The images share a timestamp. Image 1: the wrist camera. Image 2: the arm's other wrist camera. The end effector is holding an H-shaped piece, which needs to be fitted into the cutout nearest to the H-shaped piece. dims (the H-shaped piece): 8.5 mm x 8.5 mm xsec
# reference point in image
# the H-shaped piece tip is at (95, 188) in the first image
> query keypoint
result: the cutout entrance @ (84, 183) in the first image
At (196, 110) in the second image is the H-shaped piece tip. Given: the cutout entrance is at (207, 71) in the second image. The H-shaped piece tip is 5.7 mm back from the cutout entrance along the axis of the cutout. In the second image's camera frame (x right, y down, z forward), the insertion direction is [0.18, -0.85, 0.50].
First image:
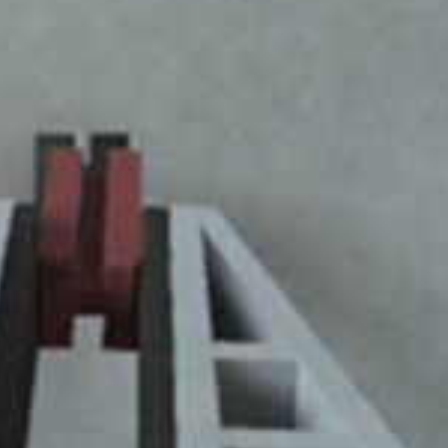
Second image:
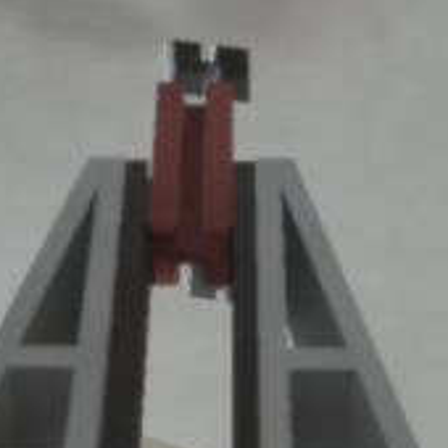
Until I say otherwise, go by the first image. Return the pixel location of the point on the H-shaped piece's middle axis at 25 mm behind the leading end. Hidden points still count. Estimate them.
(88, 303)
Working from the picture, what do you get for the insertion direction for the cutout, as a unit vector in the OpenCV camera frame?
[-0.14, 0.04, 0.99]
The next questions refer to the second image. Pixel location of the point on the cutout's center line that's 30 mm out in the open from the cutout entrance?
(153, 292)
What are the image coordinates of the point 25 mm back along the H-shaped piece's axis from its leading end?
(190, 255)
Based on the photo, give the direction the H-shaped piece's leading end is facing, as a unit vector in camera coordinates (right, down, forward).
[0.00, -0.68, 0.73]
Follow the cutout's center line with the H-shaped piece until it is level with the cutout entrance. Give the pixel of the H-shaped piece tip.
(205, 71)
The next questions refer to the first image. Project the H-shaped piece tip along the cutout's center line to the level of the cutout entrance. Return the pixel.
(86, 183)
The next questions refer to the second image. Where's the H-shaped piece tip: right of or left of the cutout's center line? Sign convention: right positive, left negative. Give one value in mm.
-0.2
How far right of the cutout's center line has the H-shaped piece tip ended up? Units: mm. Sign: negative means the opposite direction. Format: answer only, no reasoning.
-0.2
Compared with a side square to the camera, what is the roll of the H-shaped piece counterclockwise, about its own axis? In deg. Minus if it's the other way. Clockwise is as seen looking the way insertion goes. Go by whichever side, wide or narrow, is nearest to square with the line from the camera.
2
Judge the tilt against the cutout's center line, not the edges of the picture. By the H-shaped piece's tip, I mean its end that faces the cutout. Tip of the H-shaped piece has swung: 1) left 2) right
1
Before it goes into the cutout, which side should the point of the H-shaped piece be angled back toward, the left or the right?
It should be angled back toward the right.
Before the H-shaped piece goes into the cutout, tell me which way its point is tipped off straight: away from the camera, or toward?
Away
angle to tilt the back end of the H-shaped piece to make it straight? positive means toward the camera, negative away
-18°
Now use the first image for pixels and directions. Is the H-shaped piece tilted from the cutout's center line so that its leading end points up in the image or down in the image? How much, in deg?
Up, 16 degrees
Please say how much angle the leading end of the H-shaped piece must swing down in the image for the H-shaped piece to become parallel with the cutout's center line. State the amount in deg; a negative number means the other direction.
16
